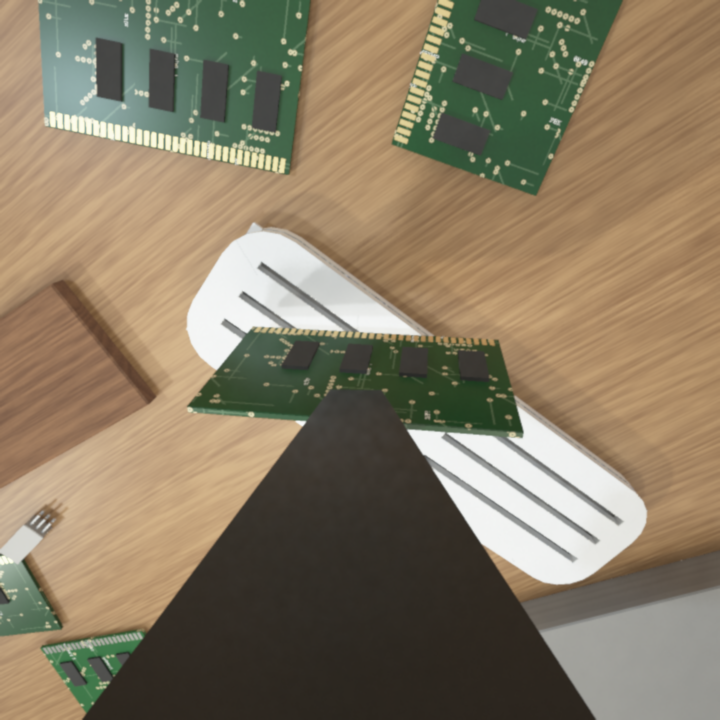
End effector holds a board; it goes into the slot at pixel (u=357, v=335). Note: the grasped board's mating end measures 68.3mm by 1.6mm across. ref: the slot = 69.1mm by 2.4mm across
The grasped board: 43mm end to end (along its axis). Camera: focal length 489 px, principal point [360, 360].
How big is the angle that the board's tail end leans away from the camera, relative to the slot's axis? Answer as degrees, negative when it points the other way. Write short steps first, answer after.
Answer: Leading end at [372, 335]
20 mm back along its center line: [362, 369]
If it were straight, that would be at [369, 362]
The difference has a component of 8.0 px away from the camera
At about 3.84 px/mm, that's 8.0 / 3.84 = 2.1 mm
Its tail end leans asin(2.1 / 20) = 6° that way, so its leading end points towards the camera
=> 6
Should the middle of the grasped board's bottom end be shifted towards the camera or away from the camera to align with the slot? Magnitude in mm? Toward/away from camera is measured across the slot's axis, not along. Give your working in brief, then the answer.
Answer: Leading end at [372, 335], slot at [357, 335]
Gap along the axis ≈ 8.5 mm
Pushed straight in, it lands at [372, 325]
Its miss has a component of 11.5 px towards the camera
Scale that way ≈ 3.22 px/mm
Offset = 11.5 / 3.22 = 3.6 mm
=> away, 3.6 mm
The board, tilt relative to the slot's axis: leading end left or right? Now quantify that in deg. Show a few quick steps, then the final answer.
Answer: Leading end at [372, 335]
20 mm back along its center line: [362, 369]
If it were straight, that would be at [369, 362]
The difference has a component of 5.9 px left
At about 4.16 px/mm, that's 5.9 / 4.16 = 1.4 mm
Its tail end leans asin(1.4 / 20) = 4° that way, so its leading end points right
=> right, 4°
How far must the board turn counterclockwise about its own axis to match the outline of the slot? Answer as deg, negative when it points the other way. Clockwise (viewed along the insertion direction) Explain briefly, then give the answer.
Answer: Across its leading end, its midline runs from [257, 328] to [493, 341]
Matched to the slot, that would run from [273, 263] to [462, 400]
So it's rolled about 36° counterclockwise
=> -36
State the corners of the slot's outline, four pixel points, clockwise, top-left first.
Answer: [263, 262], [448, 395], [443, 401], [258, 269]
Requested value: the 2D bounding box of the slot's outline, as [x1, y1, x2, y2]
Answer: [258, 262, 448, 401]
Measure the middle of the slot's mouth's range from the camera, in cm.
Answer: 14.5 cm
